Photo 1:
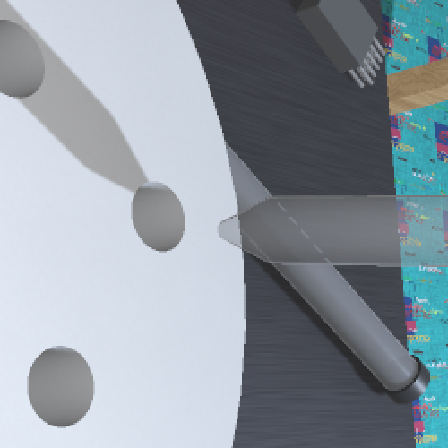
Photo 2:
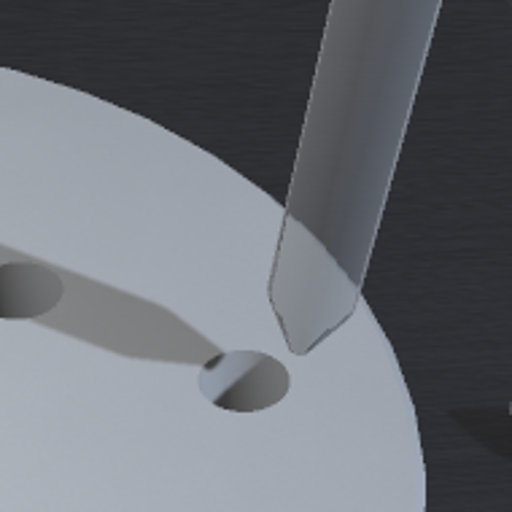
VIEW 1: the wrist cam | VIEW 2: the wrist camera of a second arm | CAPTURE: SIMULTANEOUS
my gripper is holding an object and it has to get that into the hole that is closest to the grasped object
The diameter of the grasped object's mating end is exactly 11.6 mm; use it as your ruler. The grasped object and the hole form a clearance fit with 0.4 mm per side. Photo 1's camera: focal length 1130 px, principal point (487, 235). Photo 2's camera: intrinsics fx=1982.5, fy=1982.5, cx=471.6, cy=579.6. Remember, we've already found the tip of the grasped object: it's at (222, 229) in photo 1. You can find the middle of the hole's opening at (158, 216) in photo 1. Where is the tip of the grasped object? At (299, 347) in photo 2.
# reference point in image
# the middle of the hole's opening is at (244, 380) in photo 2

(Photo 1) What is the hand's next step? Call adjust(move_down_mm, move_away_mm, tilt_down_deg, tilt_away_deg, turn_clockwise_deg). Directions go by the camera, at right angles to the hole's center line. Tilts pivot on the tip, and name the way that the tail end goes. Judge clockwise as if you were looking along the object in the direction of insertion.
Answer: adjust(-4.8, -5.9, -11, -5, 0)
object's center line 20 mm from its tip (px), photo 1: (320, 230)
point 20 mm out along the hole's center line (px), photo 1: (245, 195)
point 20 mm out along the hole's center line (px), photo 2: (242, 264)
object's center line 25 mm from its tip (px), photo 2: (332, 215)
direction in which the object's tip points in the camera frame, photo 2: [-0.23, 0.55, 0.80]
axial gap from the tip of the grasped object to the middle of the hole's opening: 8.1 mm
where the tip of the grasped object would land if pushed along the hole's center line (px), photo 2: (298, 392)
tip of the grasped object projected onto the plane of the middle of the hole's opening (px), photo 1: (188, 237)
